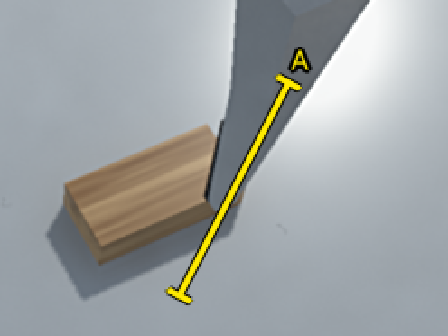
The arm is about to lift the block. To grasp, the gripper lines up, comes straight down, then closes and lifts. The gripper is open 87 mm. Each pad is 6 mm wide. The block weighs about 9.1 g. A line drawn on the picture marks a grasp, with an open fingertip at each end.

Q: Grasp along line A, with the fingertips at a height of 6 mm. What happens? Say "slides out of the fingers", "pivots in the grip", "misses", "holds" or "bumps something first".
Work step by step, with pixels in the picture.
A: Open fingertips: (179, 295) and (288, 82)
Way in: clear.
The fingers overlap it by 6 mm from their tips.
They meet a corner or a slope.
That's too steep for friction to hold.
Answer: slides out of the fingers
